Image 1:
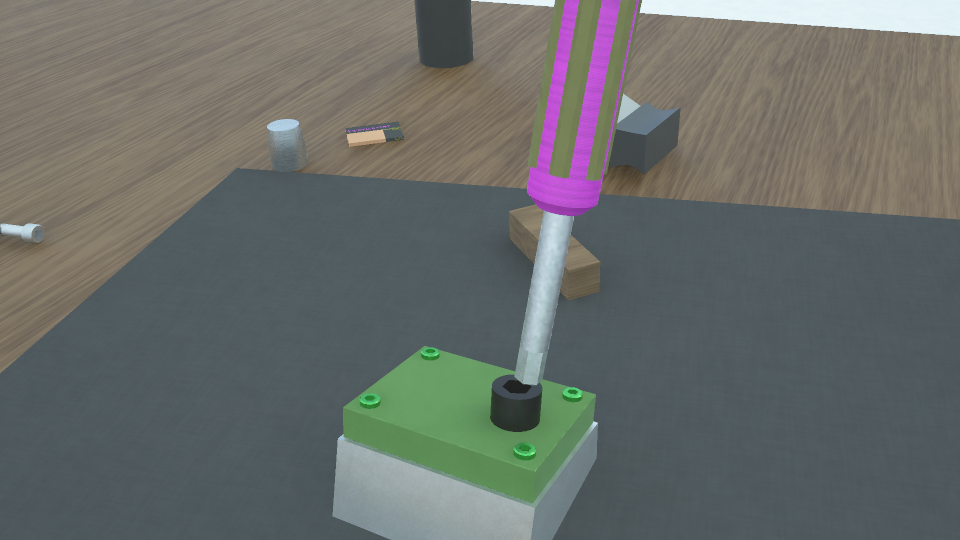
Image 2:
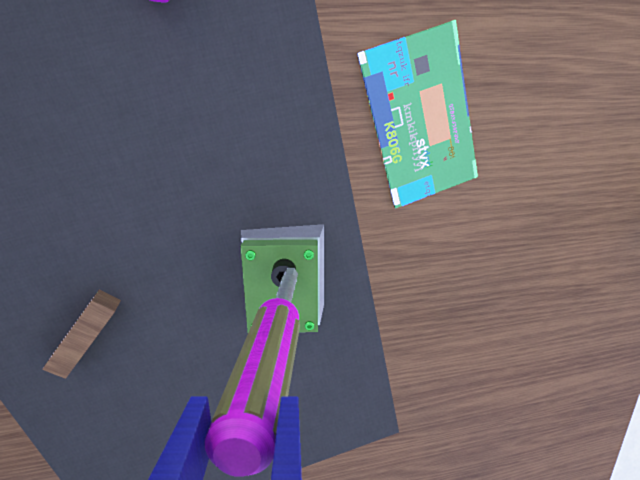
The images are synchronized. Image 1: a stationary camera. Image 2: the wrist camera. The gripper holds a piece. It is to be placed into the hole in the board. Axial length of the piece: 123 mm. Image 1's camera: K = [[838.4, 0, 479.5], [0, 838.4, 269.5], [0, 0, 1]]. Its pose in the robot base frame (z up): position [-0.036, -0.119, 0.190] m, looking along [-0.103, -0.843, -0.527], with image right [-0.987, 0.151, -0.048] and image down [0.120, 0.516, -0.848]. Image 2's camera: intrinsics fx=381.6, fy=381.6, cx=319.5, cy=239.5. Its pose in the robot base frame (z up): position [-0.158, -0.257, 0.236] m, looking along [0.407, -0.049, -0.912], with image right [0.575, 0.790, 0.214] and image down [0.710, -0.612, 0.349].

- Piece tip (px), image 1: (528, 379)
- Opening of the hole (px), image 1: (517, 386)
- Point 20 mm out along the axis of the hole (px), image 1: (521, 321)
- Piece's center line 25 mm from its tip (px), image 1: (544, 294)
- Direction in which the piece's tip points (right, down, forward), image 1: [-0.14, 0.92, 0.36]
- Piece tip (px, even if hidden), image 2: (291, 273)
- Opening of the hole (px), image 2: (283, 276)
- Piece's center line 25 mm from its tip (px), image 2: (285, 291)
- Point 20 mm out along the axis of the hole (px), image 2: (280, 294)
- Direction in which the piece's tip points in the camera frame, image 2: [0.03, -0.28, 0.96]
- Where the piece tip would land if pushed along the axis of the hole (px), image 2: (291, 268)
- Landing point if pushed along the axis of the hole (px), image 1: (526, 399)
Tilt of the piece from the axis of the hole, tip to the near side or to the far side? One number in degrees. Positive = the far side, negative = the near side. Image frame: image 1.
-1.0
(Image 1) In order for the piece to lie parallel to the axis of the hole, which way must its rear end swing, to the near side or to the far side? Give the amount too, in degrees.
Near side, 1.0°
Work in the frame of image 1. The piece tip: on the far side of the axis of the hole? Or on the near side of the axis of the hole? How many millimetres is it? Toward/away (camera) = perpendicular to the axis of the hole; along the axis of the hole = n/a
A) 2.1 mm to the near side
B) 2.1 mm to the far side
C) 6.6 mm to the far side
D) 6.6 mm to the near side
D
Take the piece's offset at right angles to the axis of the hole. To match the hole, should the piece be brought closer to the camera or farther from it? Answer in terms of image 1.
Farther
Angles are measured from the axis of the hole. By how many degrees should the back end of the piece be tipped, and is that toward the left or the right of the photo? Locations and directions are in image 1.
5.7°, toward the left.
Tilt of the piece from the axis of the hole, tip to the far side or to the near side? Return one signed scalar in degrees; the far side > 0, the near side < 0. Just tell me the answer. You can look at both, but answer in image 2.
+4.3
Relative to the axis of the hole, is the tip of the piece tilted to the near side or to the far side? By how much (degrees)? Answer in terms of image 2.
Far side, 4.3°
